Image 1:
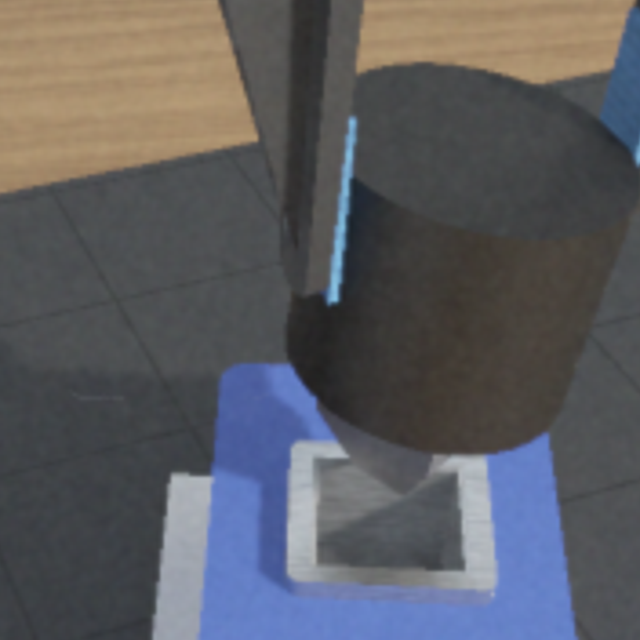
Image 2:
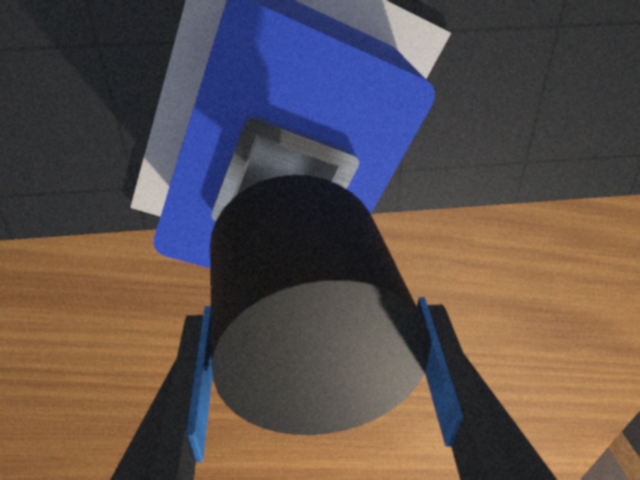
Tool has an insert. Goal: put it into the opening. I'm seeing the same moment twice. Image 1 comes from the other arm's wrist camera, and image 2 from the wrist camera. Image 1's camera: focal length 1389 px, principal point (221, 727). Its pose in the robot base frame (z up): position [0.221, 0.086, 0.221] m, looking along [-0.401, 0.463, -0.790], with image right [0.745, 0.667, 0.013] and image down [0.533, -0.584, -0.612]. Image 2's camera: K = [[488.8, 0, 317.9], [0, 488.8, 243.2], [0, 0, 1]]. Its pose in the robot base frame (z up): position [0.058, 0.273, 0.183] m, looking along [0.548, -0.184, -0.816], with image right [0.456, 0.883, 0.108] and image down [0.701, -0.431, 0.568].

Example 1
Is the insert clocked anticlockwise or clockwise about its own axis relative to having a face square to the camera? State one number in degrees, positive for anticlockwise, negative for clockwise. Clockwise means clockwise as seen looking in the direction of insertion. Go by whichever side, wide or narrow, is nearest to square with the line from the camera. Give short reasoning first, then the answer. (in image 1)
Across its tip, its midline runs from (371, 451) to (420, 481)
Square to the camera, that would run from (366, 459) to (425, 473)
So it's rolled about 26° clockwise
Answer: -26
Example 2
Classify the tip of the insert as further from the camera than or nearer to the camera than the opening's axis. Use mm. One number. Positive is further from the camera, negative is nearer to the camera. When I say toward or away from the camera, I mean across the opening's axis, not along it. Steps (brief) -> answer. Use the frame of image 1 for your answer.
Image 1: tip at (396, 466), opening at (389, 512)
Image 2: tip at (285, 207), opening at (284, 190)
Let g be the gap along the axis, d the offset away from image 1's camera, and s the offset to the right in image 1
s ≈ -0.1 mm
In image 1 it looks 7.9 mm out along the axis: 0.73 g + 0.68 d = 7.9
In image 2 it looks 4.9 mm out along the axis: 0.48 g - 0.73 d + 0.49 s = 4.9
Solving: g = 10.6 mm, d = 0.2 mm
Answer: 0.2
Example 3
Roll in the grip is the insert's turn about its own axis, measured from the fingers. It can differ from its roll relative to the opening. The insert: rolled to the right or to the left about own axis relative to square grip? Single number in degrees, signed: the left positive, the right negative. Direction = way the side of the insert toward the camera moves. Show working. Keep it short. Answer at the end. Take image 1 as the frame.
Across its tip, its midline runs from (371, 451) to (420, 481)
Square in the fingers, that would run from (383, 446) to (409, 486)
So it's rolled about 29° to the right
Answer: -29
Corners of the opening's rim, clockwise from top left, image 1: (318, 460), (458, 466), (466, 567), (316, 560)
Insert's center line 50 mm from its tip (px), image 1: (464, 205)
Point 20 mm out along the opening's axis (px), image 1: (402, 424)
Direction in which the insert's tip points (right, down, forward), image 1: [-0.10, 0.60, 0.79]
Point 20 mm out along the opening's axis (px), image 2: (287, 224)
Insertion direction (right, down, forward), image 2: [-0.11, -0.57, 0.82]
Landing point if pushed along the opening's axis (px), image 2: (284, 189)
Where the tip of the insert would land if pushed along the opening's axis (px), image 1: (389, 511)
